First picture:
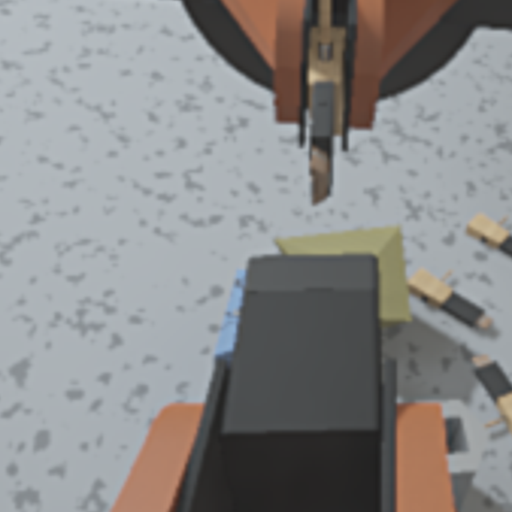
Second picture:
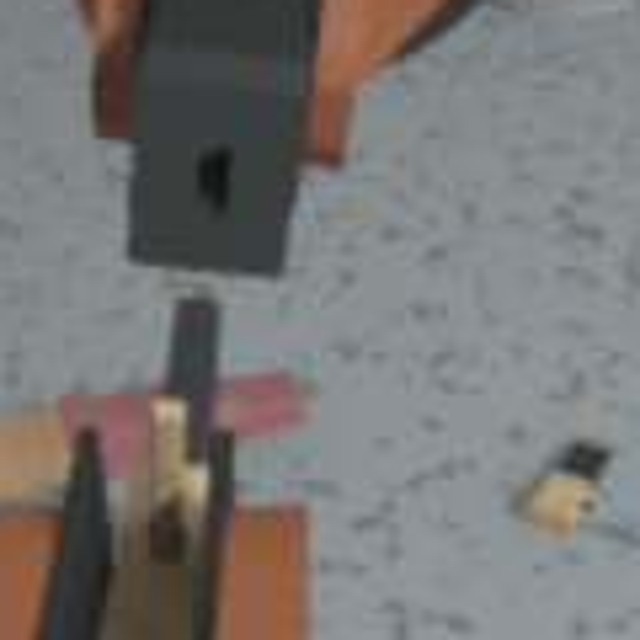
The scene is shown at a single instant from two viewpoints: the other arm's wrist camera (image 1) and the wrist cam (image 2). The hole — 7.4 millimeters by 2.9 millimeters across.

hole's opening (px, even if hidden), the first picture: (318, 317)
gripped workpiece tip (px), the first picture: (319, 187)
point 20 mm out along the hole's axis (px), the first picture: (324, 214)
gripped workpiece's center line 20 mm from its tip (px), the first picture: (324, 113)
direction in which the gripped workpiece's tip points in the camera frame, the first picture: [0.03, 0.67, -0.74]
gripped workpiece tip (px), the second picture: (202, 315)
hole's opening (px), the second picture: (212, 183)
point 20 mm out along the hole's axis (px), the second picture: (194, 323)
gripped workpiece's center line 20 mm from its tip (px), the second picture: (178, 509)
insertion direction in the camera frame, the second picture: [0.01, -0.63, 0.77]
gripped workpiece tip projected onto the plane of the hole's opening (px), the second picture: (221, 156)
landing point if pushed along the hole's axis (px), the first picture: (311, 300)
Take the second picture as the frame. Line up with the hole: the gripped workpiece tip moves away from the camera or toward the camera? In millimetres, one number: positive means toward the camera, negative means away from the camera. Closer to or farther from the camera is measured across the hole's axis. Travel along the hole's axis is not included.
-2.8
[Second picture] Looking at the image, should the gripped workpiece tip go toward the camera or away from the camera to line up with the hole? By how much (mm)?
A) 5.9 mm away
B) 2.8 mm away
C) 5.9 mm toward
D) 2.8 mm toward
B
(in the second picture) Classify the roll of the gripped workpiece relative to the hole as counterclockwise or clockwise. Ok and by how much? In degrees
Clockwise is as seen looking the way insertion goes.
2° counterclockwise
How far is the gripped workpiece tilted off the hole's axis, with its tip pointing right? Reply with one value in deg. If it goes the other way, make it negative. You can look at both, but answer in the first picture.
0
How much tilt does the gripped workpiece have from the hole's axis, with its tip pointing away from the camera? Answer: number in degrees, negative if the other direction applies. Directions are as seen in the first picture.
0
